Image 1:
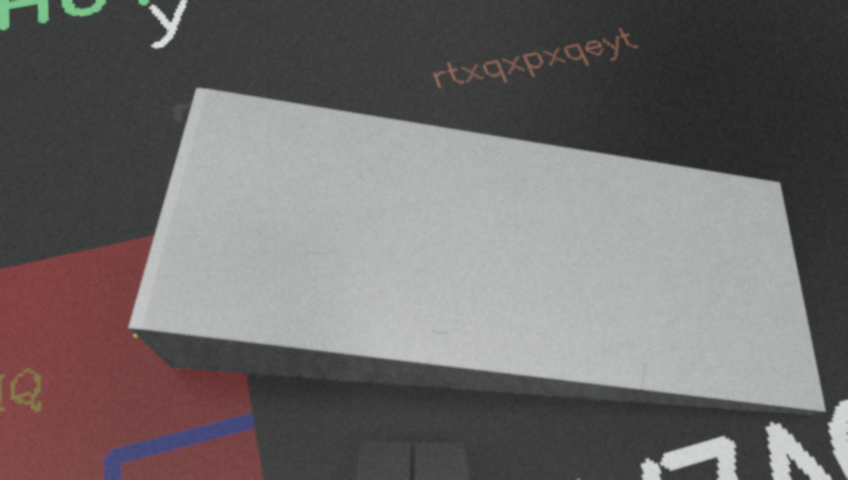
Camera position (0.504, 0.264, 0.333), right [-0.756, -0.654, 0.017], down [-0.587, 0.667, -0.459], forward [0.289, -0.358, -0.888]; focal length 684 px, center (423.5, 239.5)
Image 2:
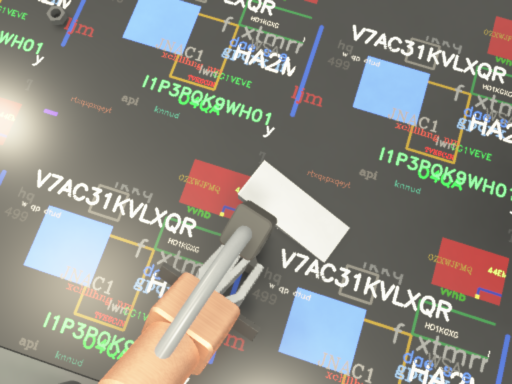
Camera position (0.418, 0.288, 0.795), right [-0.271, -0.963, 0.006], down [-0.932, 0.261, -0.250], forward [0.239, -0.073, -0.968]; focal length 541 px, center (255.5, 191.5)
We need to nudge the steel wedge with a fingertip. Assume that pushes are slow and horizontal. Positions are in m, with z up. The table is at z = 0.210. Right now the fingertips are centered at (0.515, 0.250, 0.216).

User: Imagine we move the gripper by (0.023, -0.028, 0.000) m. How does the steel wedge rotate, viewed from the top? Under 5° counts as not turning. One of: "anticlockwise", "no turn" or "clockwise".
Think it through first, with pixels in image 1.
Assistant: The push goes from (412, 470) to (416, 269).
In image 1, it goes mostly up.
The center of mass is at (420, 250). Projected to the push's height, it's at (419, 254).
The push's line passes through the center of mass.
Pushing up, through the center of mass, slides it with almost no turn.
Answer: no turn
